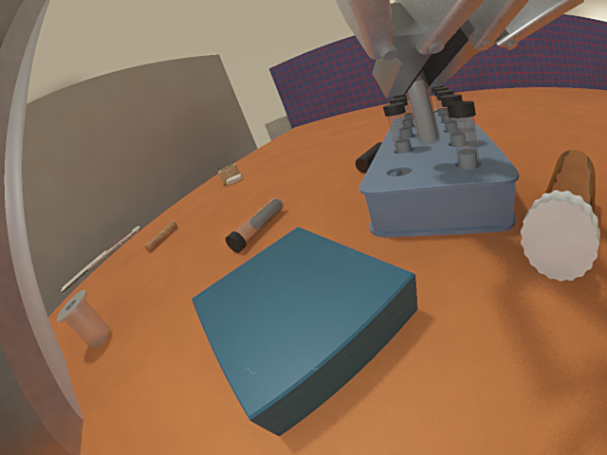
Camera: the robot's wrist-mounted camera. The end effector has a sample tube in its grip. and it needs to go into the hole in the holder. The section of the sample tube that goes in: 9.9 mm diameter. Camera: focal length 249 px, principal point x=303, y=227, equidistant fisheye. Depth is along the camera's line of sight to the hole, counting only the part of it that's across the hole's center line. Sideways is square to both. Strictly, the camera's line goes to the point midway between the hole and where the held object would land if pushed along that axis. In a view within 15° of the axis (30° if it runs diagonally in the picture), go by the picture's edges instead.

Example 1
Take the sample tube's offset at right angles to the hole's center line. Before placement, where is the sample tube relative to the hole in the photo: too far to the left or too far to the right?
It's too far to the right.

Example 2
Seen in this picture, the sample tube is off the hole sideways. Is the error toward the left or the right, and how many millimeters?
Toward the right, 16 mm

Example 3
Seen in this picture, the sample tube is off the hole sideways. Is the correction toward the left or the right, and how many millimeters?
Toward the left, 16 mm
